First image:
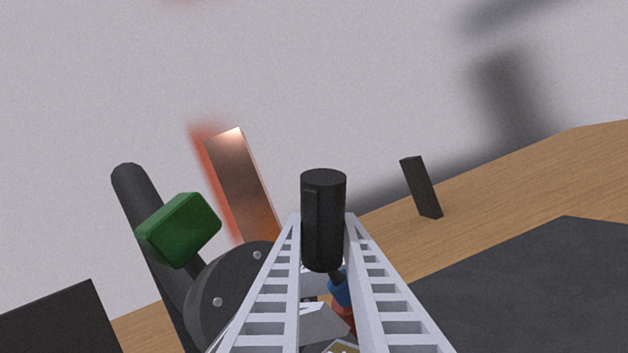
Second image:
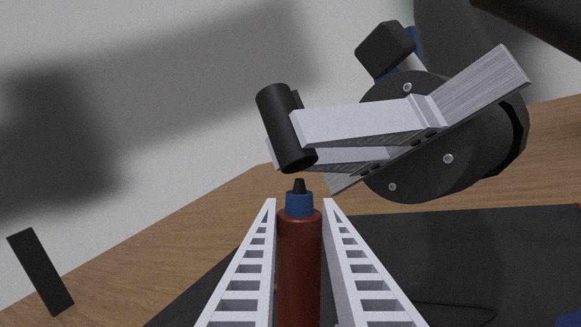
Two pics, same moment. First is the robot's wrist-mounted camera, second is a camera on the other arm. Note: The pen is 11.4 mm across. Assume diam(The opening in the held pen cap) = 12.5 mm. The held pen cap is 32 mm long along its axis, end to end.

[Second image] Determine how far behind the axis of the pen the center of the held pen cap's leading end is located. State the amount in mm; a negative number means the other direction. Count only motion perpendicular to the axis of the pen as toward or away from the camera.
0

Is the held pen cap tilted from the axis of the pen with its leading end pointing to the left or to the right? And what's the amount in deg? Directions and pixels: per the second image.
Right, 21°

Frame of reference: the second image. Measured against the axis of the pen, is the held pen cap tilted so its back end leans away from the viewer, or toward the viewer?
Away

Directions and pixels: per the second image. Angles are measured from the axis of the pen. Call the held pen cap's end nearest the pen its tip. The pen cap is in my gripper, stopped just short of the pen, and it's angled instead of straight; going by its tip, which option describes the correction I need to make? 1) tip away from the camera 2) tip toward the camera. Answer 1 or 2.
1
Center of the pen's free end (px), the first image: (330, 269)
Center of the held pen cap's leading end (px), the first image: (321, 260)
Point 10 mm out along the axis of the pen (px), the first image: (315, 249)
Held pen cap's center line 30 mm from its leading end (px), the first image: (323, 183)
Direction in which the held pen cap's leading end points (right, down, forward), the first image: [0.00, 0.92, 0.38]
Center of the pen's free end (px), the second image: (299, 179)
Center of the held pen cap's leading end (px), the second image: (300, 165)
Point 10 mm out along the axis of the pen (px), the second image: (299, 152)
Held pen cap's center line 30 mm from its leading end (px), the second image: (274, 99)
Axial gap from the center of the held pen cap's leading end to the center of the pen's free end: 5 mm
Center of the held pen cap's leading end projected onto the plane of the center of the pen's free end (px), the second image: (300, 179)
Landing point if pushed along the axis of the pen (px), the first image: (329, 270)
